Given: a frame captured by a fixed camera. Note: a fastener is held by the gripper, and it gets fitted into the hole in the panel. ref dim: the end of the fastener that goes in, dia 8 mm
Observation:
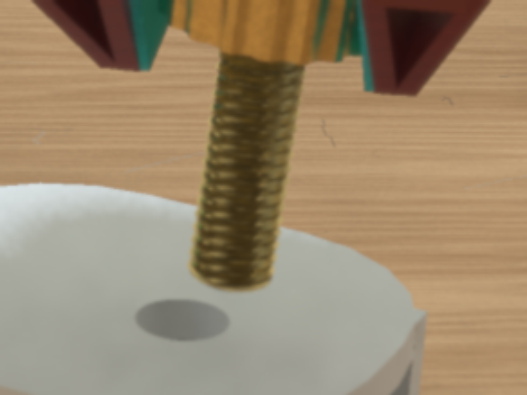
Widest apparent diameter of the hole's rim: 95 px
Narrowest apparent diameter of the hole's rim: 41 px
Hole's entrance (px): (182, 319)
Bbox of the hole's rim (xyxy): [134, 299, 229, 340]
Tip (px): (230, 274)
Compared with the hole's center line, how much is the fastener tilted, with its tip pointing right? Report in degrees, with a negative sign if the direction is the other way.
-4.6
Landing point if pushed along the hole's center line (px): (226, 332)
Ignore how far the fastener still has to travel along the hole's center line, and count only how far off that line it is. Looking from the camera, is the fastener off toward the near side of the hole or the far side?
Near side
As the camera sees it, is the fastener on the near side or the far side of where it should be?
the near side
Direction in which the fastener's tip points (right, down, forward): [-0.15, 0.84, 0.52]
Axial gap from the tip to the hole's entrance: 0.6 cm
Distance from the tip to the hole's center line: 0.5 cm
